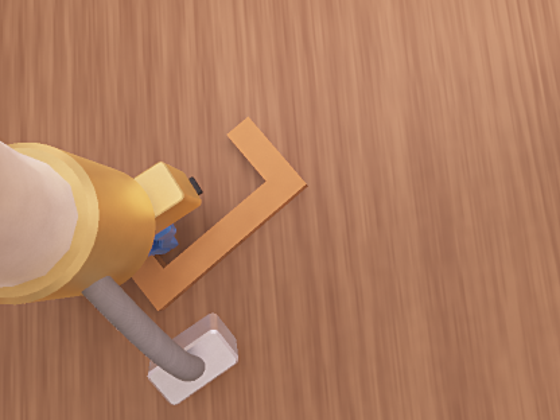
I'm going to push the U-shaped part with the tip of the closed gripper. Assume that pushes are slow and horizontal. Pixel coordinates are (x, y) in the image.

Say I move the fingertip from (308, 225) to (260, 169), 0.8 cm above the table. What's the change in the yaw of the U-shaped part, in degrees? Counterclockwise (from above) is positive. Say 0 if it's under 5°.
24
